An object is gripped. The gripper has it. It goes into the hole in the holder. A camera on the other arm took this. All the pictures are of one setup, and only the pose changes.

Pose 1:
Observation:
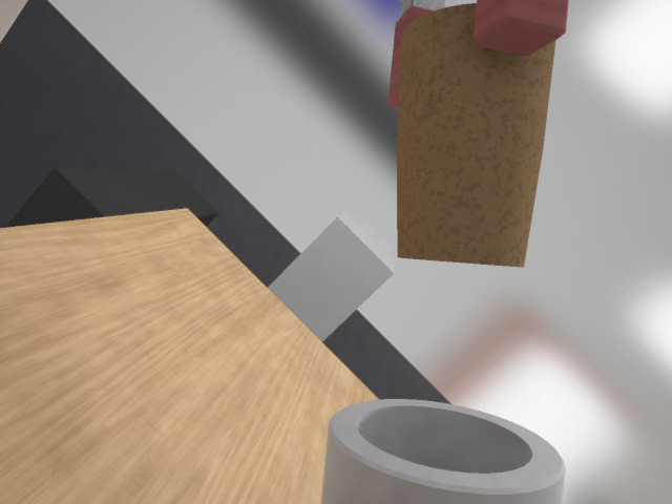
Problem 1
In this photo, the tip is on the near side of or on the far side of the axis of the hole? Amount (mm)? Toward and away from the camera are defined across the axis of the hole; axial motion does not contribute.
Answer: Far side, 10.2 mm

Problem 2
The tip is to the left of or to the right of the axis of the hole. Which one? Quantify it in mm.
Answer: Right, 0.2 mm
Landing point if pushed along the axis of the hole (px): (444, 410)

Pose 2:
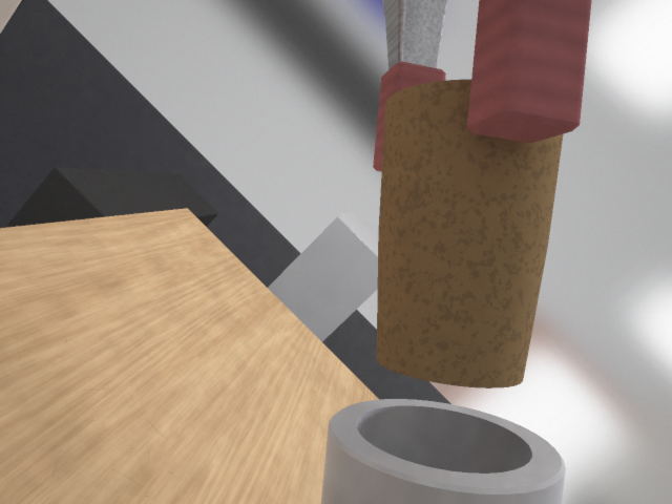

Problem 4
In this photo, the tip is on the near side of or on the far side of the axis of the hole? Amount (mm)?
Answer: 0.0 mm

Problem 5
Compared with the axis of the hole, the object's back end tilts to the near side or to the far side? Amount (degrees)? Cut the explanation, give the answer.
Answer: 0°

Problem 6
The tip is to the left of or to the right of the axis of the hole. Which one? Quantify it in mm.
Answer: 0.0 mm
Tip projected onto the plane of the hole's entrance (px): (441, 433)

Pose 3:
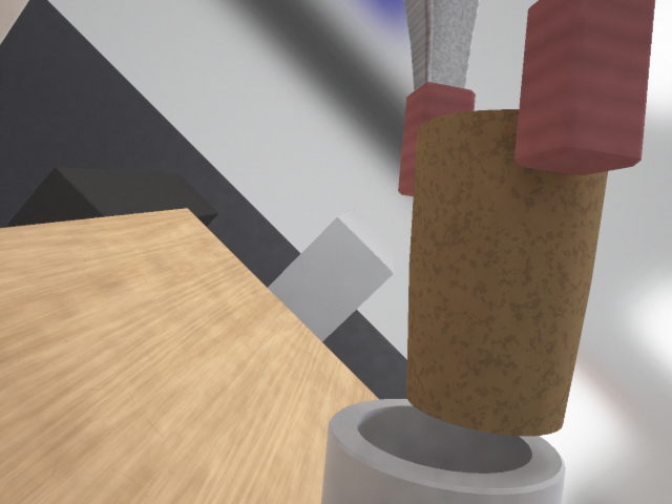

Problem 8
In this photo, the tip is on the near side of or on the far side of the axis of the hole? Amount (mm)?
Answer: Near side, 1.8 mm

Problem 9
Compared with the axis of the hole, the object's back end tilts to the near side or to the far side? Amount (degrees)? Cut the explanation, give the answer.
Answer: Near side, 1°

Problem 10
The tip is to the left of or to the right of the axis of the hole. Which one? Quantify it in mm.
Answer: Right, 4.4 mm
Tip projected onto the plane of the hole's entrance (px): (477, 446)

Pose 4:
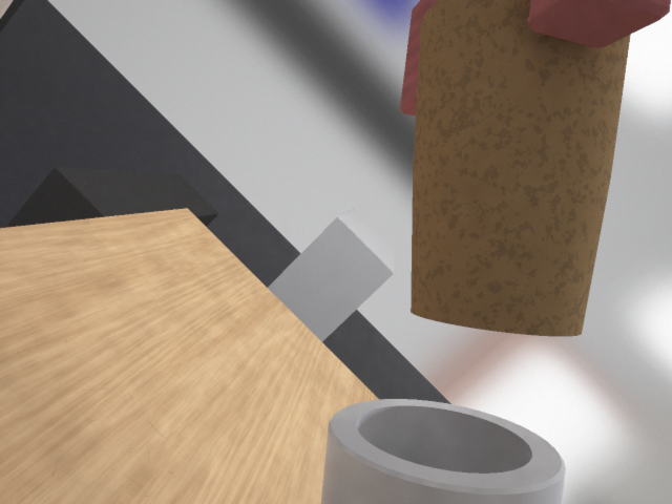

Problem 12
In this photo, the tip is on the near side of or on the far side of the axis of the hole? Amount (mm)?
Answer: Near side, 6.2 mm

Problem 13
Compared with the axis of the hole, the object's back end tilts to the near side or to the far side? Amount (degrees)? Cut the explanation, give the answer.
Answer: 0°

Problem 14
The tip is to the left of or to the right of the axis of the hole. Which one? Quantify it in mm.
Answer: Right, 4.4 mm
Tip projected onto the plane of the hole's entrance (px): (478, 460)

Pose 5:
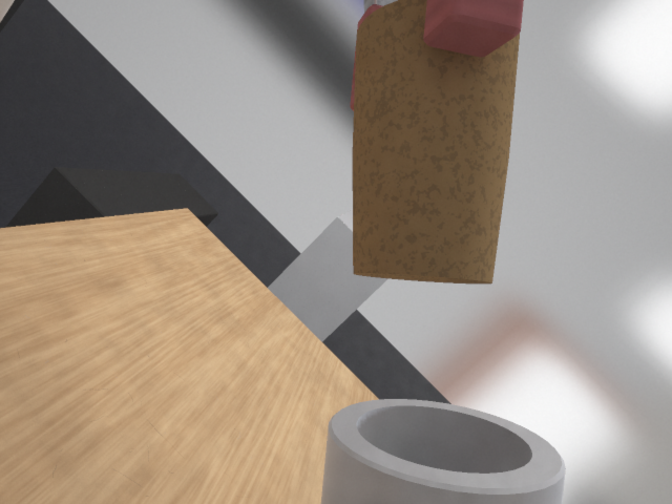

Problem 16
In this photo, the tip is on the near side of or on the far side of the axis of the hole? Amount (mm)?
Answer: Far side, 1.8 mm

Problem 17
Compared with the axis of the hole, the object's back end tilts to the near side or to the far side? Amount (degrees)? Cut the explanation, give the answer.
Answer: Far side, 5°

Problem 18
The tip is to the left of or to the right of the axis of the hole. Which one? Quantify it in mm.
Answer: Left, 4.3 mm
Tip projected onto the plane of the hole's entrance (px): (407, 423)

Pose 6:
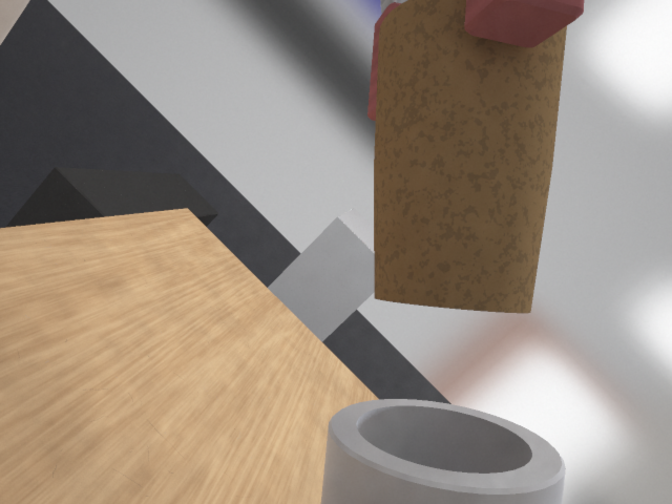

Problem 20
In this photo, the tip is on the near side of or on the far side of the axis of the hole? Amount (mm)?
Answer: Near side, 3.8 mm

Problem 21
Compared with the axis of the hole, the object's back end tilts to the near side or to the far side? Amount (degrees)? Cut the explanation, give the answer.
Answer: Far side, 3°

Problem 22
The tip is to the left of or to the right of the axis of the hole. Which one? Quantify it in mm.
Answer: Left, 0.4 mm
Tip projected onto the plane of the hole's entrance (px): (436, 444)

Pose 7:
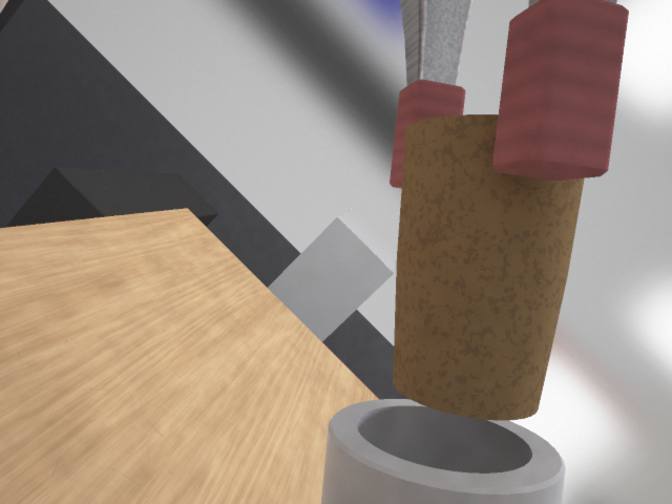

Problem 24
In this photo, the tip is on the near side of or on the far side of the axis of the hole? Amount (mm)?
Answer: Far side, 1.4 mm

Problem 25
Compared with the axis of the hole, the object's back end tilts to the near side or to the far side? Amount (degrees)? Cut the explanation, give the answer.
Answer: Near side, 2°

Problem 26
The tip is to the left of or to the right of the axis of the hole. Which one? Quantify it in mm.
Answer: Right, 2.1 mm
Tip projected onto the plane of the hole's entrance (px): (459, 433)

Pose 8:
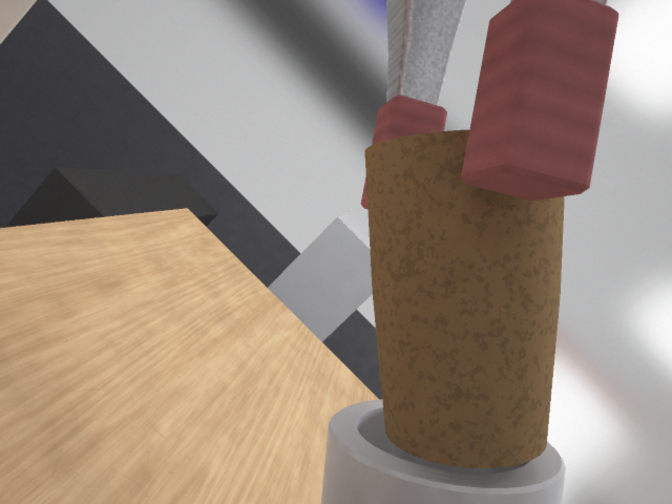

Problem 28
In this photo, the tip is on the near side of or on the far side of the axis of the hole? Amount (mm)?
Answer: Near side, 4.5 mm

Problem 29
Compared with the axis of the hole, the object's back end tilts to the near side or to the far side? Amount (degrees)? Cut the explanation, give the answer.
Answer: Near side, 4°

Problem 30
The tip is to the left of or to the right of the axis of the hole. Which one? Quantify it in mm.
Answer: Right, 2.5 mm
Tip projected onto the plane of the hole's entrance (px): (461, 451)
